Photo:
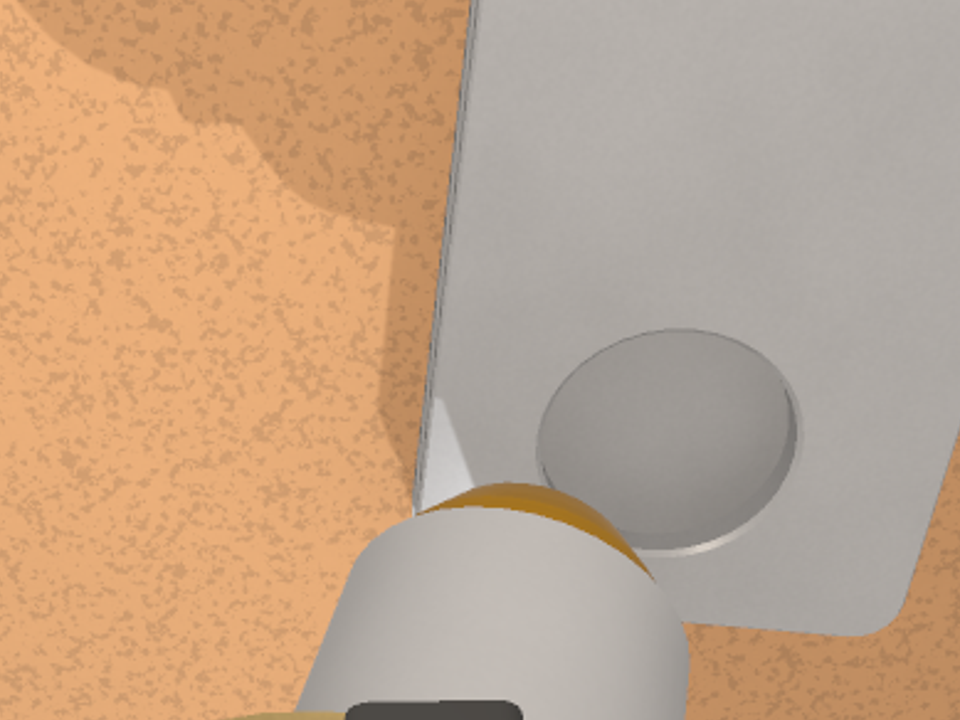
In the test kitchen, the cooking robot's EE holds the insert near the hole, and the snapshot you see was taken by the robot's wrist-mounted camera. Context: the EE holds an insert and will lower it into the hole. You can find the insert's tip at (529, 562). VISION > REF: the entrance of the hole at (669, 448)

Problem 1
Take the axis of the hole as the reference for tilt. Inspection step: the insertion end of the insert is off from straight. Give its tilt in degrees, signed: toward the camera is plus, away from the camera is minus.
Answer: 6°
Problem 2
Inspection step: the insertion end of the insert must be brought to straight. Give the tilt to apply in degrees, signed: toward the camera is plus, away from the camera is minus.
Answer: -6°
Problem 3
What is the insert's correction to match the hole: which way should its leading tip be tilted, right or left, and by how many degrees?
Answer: Left, 16 degrees
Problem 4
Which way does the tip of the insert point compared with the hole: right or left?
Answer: Right
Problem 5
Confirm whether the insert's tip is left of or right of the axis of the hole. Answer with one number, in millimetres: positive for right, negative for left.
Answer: -18
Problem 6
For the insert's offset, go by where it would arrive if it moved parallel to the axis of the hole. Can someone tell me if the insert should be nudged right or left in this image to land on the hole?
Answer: It should be nudged right.
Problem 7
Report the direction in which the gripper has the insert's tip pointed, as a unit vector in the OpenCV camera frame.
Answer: [0.27, -0.54, 0.80]
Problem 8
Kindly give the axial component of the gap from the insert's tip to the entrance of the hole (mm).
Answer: 20 mm
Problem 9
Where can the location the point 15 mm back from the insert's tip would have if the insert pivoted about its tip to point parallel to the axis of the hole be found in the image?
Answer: (542, 657)
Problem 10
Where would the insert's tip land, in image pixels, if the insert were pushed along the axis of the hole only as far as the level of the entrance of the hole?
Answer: (515, 461)
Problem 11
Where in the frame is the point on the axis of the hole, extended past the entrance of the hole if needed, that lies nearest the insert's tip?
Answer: (704, 548)
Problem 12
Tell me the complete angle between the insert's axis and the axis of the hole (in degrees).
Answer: 17 deg
